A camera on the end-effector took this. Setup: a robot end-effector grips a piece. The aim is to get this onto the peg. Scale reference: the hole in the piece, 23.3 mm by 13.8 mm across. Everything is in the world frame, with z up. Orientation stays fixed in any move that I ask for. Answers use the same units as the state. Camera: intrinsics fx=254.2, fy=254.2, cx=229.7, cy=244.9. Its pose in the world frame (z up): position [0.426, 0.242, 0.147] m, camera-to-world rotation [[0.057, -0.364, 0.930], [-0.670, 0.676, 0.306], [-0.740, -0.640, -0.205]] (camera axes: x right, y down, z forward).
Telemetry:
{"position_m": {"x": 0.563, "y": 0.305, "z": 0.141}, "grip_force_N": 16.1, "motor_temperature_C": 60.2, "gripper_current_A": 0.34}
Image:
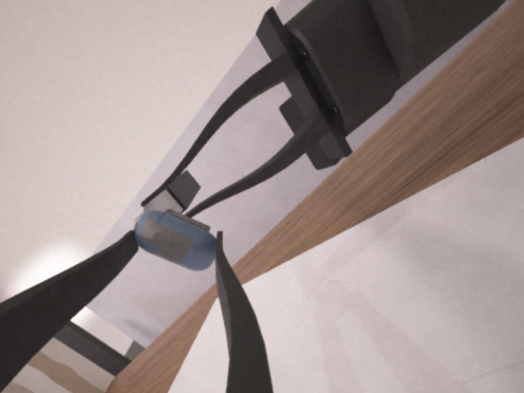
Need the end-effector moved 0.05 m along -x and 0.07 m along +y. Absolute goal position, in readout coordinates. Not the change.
{"x": 0.513, "y": 0.375, "z": 0.141}
